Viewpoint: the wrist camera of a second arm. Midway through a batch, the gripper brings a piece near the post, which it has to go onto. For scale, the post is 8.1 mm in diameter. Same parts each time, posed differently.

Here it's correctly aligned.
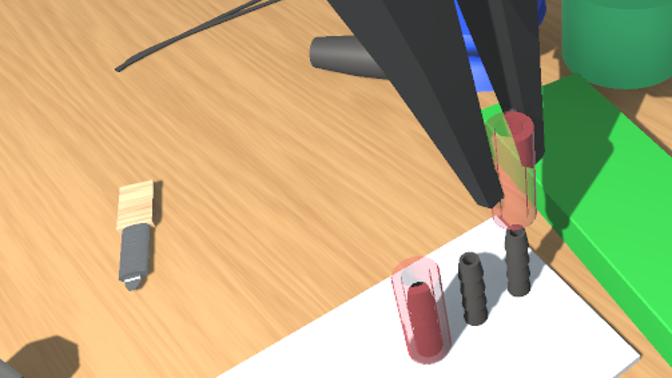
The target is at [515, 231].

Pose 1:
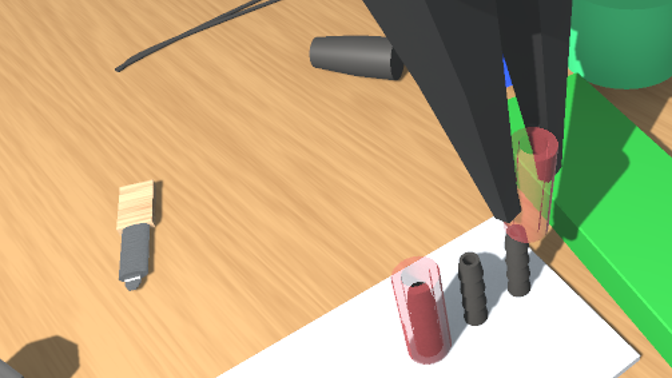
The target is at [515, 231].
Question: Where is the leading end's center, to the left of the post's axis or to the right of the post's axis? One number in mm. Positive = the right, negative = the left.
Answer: 3.4

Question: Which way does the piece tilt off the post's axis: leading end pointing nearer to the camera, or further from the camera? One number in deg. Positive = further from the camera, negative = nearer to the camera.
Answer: 3
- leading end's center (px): [526, 225]
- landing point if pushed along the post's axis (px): [526, 237]
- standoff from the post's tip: 5.5 mm

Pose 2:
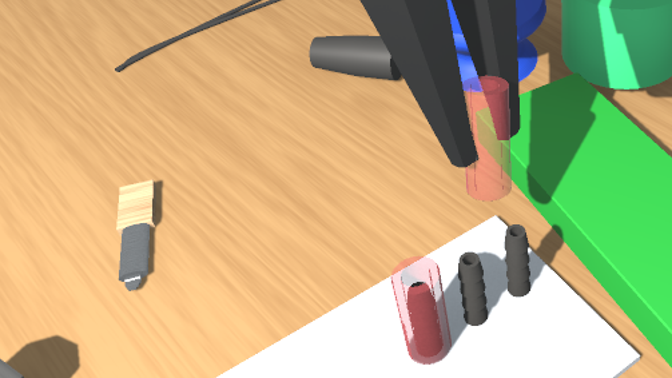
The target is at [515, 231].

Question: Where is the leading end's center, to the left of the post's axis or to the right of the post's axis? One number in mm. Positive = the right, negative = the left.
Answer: -7.3

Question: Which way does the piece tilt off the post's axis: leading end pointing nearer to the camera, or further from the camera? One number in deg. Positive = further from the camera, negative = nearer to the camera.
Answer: -13
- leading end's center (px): [489, 189]
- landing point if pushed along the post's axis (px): [491, 217]
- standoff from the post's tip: 13.1 mm

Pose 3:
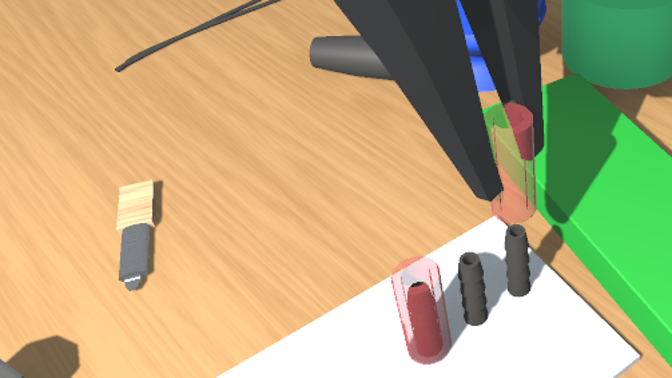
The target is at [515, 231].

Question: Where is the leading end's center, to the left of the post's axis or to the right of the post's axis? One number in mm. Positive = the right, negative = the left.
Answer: 0.0

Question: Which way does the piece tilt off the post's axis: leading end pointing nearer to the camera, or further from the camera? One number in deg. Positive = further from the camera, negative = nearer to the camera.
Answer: 0
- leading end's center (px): [514, 207]
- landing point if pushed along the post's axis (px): [515, 231]
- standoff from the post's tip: 11.2 mm

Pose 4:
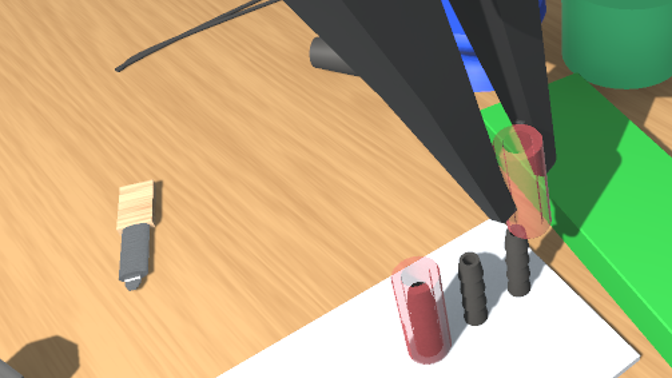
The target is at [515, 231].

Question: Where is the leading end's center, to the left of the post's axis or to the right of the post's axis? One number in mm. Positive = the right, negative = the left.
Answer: 4.4

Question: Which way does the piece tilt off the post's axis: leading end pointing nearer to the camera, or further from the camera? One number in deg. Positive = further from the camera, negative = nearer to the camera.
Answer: 5
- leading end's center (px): [529, 221]
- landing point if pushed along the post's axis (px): [530, 237]
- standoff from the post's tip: 7.8 mm

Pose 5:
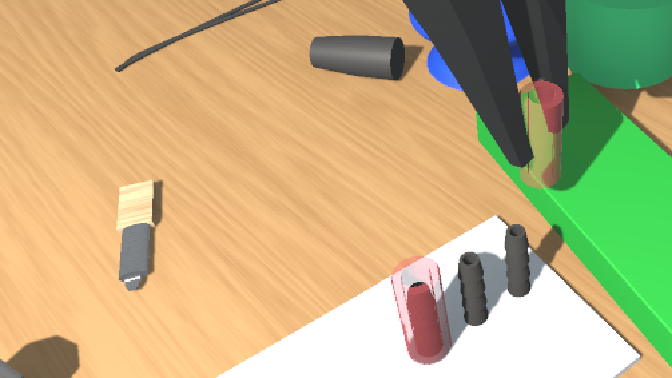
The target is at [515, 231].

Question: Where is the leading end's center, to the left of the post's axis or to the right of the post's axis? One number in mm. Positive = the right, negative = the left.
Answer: 9.0

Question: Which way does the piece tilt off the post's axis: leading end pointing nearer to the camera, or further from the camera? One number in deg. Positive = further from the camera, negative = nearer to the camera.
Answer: 2
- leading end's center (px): [540, 174]
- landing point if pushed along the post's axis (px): [540, 175]
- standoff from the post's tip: 0.4 mm
